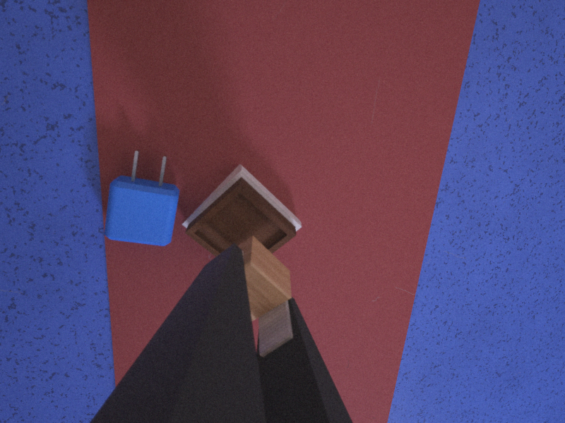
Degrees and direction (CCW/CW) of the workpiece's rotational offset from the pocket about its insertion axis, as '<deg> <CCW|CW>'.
4 CW
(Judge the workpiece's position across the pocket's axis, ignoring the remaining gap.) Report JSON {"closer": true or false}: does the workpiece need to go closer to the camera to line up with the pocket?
{"closer": true}
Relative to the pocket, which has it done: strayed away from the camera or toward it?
away
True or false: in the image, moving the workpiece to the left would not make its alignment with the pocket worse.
True
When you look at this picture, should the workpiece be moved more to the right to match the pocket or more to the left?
left
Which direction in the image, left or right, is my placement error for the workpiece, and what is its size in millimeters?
Right, 6.6 mm
